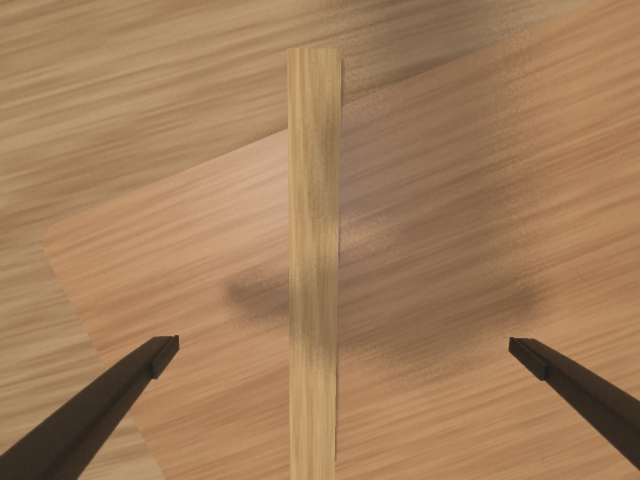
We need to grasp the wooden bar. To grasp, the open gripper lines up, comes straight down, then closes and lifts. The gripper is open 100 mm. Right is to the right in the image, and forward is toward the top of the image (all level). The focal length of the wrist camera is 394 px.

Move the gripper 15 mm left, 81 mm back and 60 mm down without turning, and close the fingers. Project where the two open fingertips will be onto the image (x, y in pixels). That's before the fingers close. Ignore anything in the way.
(199, 445) and (404, 445)

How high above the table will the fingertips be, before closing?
8 mm

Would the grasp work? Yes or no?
Yes

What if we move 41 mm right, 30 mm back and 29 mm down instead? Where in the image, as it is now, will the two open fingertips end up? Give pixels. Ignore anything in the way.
(314, 381) and (568, 382)

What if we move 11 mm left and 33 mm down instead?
(178, 305) and (438, 306)

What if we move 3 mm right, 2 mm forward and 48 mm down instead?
(224, 289) and (461, 291)

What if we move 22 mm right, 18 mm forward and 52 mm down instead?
(271, 250) and (505, 252)

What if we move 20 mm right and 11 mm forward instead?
(243, 305) and (576, 308)

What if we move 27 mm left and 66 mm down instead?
(168, 281) and (382, 282)

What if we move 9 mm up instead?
(169, 355) and (523, 356)
